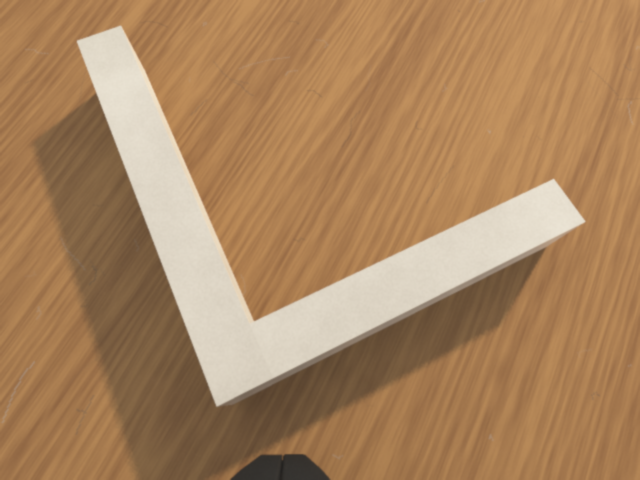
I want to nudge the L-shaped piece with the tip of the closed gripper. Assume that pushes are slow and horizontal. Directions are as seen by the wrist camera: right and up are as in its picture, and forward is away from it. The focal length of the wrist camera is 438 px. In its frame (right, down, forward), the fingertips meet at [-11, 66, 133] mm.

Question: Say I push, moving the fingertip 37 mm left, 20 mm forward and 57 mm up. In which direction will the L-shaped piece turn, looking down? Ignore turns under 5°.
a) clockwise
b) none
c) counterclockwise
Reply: a

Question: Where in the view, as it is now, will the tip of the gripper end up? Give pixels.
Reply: [180, 268]

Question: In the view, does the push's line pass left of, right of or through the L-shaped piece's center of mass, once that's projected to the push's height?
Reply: Left of it
